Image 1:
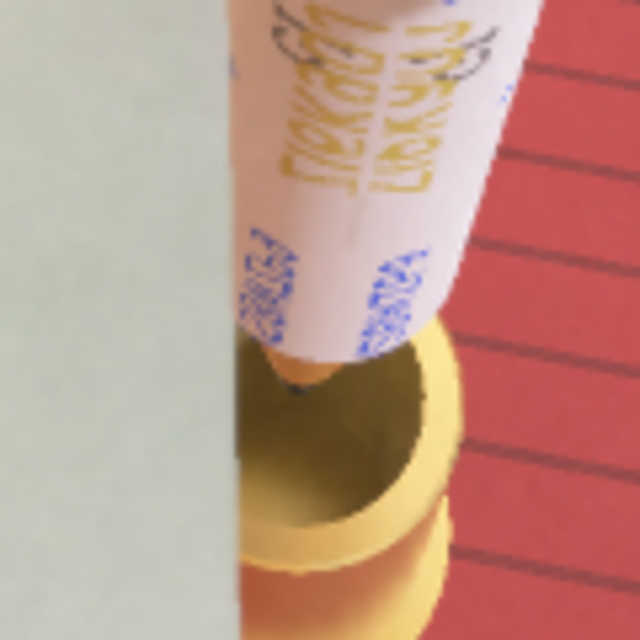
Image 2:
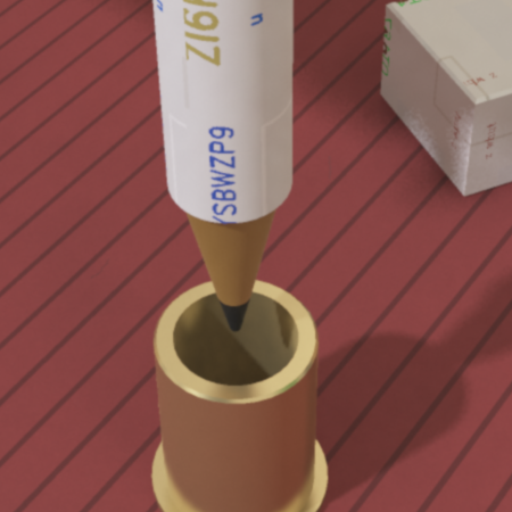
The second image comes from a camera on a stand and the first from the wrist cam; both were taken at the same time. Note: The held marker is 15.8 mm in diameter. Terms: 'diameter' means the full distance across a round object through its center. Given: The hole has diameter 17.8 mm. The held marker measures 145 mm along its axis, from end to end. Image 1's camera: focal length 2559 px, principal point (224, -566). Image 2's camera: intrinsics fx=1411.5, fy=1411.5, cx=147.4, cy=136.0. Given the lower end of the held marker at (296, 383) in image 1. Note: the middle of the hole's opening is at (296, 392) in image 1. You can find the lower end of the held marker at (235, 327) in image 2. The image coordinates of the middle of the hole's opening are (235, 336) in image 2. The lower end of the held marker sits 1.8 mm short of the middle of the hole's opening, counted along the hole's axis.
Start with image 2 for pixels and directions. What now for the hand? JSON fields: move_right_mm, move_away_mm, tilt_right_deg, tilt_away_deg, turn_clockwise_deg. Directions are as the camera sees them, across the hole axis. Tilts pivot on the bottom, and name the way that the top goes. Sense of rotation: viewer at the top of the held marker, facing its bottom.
{"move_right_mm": 0.0, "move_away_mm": -0.1, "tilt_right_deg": 0, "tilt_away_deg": 1, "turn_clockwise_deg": 0}
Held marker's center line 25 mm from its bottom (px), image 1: (323, 250)
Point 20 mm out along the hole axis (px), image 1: (312, 289)
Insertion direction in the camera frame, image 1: [-0.03, 0.62, 0.79]
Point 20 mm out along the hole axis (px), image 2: (232, 235)
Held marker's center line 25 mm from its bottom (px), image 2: (230, 199)
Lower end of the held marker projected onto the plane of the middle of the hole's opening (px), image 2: (235, 335)
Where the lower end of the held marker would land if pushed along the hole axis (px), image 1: (295, 392)
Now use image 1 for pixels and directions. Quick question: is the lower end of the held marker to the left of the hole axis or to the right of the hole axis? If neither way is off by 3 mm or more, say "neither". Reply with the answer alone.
neither
